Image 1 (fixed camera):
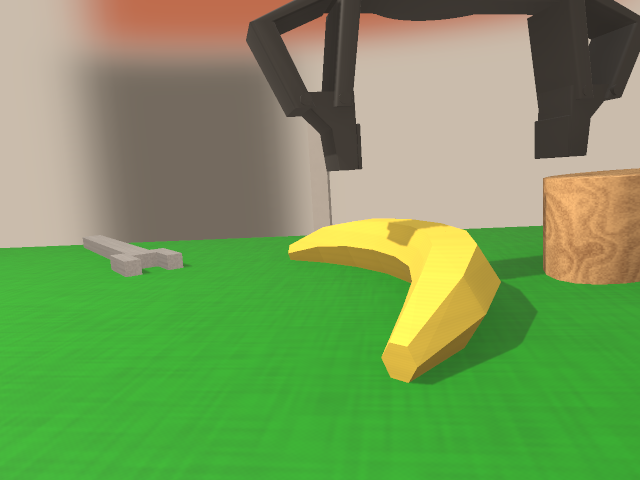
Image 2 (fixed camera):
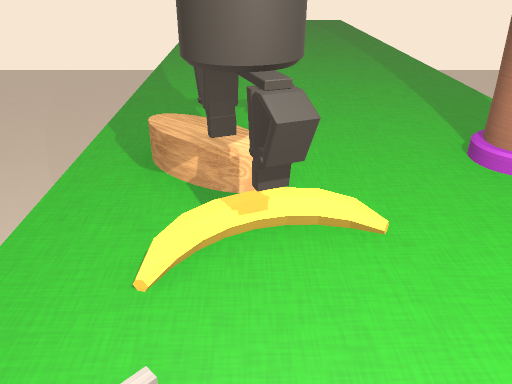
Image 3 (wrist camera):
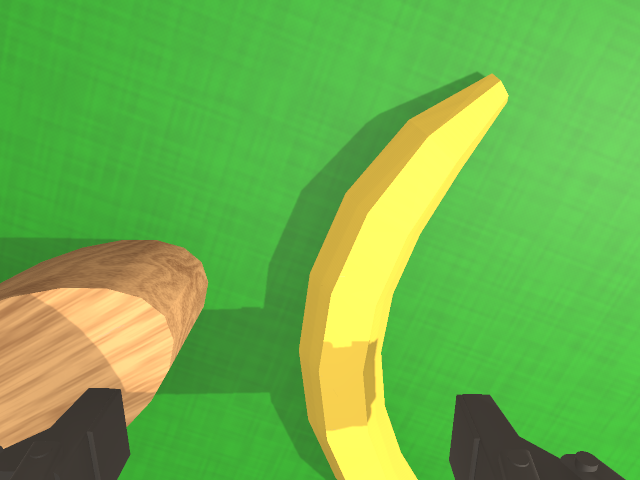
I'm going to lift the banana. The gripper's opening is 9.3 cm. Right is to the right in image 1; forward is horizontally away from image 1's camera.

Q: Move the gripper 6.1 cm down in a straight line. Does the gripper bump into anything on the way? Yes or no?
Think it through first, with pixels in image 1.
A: Path of the gripper's tip: (456, 163) to (459, 298)
Height above the table: 5.1 cm to -1.0 cm
After 1.0 cm, a finger hits the oval wooden block at (568, 179).
Answer: Yes
